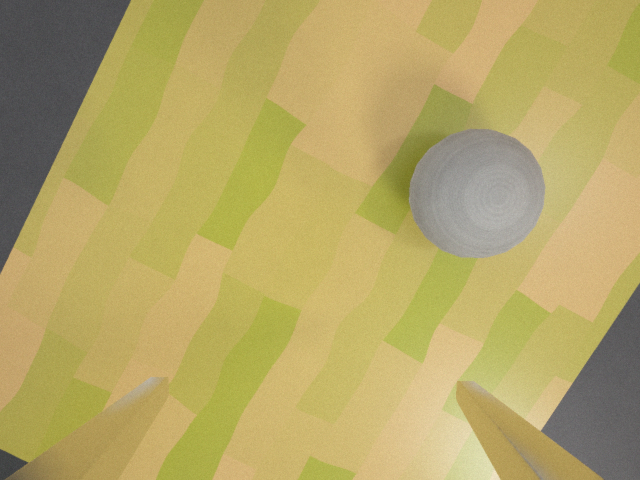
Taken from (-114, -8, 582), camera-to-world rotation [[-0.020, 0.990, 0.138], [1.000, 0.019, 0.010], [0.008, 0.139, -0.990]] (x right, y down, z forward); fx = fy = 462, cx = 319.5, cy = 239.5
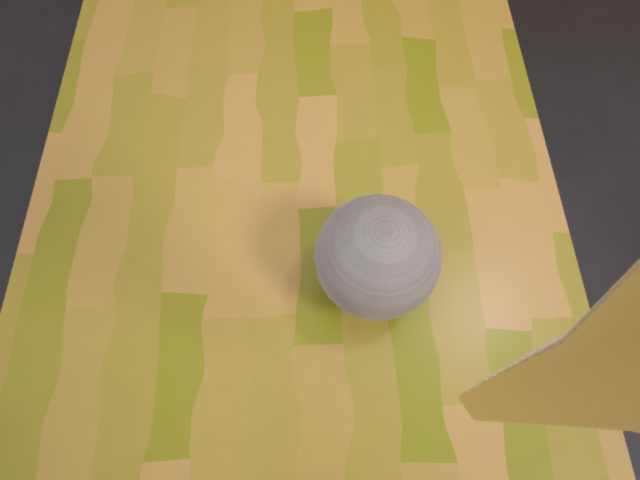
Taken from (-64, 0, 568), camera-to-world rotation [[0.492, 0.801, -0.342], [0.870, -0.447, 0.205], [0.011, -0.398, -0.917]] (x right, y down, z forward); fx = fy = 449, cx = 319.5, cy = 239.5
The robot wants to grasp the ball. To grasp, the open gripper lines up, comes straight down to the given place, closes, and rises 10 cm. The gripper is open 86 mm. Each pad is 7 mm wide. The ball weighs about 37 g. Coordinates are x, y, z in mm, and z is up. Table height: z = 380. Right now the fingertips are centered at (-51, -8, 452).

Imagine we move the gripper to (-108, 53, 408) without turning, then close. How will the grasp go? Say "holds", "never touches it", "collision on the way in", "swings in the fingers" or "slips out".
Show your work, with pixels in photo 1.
Open fingertips: (365, 194) and (593, 198)
Their height above the table: 28 mm
Way in: clear.
The fingers overlap it by 21 mm from their tips.
Width at the pads: 47 mm
Once gripped, the pads press on it about 10° from head-on.
Weight: about 37 g
Center of mass: (474, 194), 1 mm horizontally from the middle of where it's gripped
The pads can hold that.
Answer: holds
